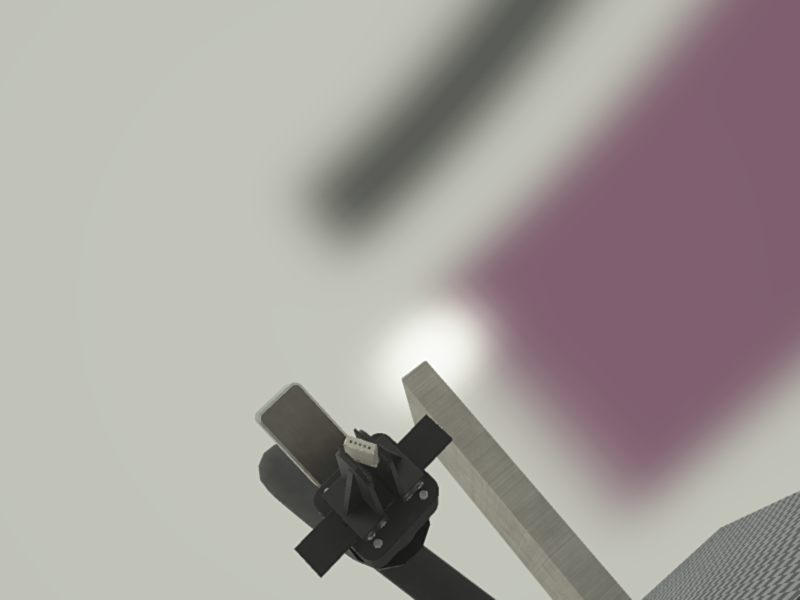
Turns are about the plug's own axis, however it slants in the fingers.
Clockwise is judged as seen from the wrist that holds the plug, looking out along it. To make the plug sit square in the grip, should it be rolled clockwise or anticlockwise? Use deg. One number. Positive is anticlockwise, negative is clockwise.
25.1
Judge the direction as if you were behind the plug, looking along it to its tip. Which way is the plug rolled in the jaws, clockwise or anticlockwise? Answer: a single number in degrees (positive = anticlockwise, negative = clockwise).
-25.1
